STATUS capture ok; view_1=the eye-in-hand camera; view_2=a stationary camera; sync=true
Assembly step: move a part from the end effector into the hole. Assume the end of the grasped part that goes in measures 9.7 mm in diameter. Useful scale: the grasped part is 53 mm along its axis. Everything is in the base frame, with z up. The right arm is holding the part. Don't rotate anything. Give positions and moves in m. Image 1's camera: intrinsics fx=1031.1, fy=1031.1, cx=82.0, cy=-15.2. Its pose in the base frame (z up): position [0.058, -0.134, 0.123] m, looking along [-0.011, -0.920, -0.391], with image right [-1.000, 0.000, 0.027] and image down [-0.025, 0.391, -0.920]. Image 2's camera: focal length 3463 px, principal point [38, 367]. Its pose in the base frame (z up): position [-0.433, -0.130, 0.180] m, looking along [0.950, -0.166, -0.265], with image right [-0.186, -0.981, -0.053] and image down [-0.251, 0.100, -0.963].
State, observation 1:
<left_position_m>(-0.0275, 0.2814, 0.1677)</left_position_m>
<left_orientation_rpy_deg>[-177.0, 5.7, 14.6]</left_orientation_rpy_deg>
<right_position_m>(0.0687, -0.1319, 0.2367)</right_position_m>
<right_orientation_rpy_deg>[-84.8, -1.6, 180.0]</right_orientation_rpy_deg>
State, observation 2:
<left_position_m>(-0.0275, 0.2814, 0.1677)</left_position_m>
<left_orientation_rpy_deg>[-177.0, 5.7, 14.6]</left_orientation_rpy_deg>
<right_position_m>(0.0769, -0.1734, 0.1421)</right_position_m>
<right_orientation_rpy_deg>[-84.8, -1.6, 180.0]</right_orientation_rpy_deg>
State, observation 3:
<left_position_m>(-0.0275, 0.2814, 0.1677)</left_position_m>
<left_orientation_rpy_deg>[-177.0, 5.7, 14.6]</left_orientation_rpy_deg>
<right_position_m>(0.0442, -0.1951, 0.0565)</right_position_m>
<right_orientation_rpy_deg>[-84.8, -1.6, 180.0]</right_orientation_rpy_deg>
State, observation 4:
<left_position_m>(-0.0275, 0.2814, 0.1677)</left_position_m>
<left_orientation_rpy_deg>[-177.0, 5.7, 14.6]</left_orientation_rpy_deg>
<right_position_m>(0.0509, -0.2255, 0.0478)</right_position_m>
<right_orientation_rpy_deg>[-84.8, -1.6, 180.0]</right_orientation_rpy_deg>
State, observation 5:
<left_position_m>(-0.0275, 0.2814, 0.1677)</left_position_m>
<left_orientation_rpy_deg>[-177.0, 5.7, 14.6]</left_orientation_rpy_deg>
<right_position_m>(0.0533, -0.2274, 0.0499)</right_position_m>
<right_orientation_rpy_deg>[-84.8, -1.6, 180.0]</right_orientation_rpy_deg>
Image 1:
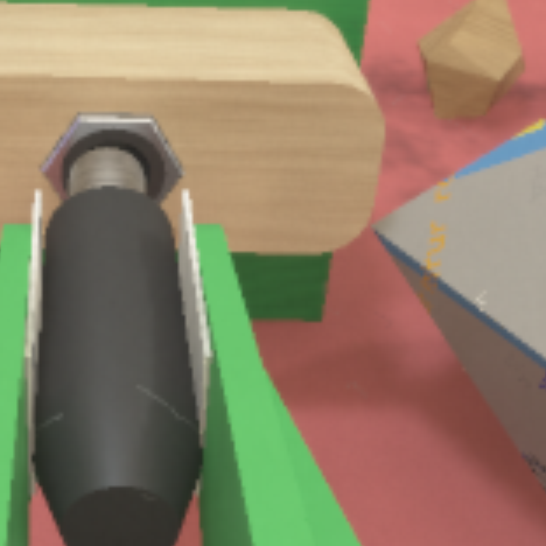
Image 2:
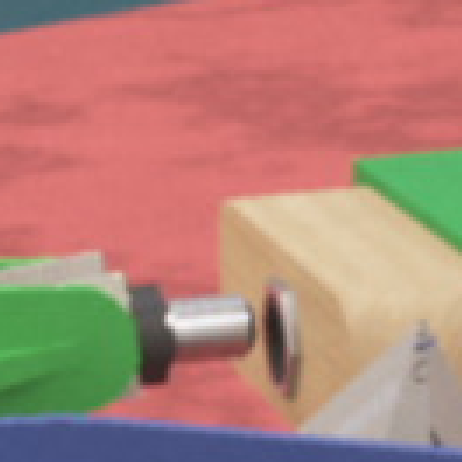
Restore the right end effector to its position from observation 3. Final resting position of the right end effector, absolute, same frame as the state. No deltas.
(0.0442, -0.1951, 0.0565)
